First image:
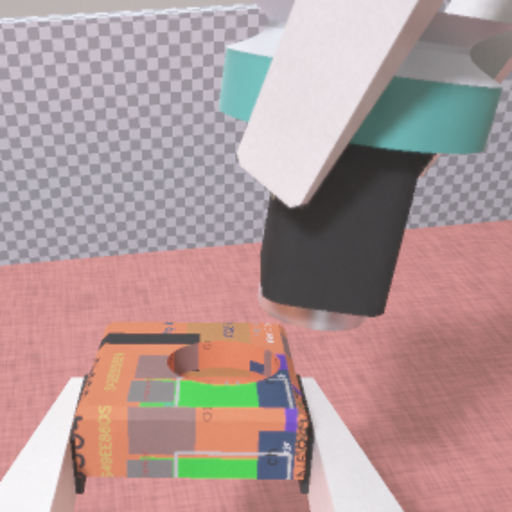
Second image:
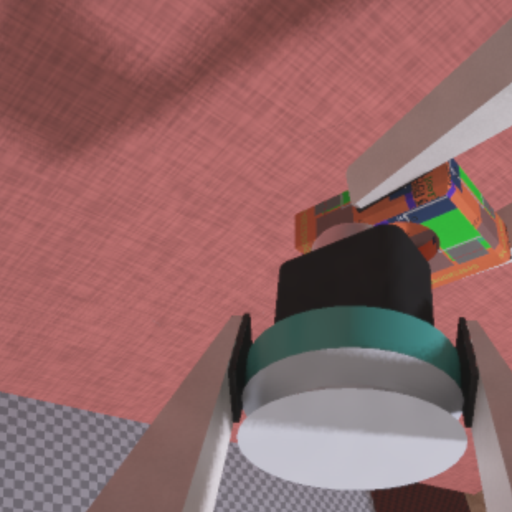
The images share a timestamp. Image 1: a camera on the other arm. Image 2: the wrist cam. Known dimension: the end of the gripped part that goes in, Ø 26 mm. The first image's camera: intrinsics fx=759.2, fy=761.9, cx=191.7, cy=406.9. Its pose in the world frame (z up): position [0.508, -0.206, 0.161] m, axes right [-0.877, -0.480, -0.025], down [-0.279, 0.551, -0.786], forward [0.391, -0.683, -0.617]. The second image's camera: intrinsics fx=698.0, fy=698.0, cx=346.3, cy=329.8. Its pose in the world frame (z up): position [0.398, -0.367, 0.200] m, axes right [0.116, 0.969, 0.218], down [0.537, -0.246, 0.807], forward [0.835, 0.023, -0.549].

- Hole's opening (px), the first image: [223, 361]
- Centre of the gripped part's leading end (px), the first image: [311, 310]
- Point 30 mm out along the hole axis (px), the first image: [226, 235]
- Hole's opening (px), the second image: [398, 247]
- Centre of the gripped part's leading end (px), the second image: [354, 251]
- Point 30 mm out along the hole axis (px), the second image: [405, 328]
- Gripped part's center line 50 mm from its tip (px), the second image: [352, 398]
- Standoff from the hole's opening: 11 mm
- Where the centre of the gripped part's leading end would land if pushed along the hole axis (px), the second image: [353, 220]
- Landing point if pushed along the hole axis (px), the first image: [307, 355]

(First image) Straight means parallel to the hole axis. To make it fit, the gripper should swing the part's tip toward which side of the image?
Right

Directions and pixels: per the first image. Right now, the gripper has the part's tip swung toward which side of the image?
Left

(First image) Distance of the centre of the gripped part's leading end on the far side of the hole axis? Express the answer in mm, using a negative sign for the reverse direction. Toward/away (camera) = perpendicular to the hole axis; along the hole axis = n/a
+6
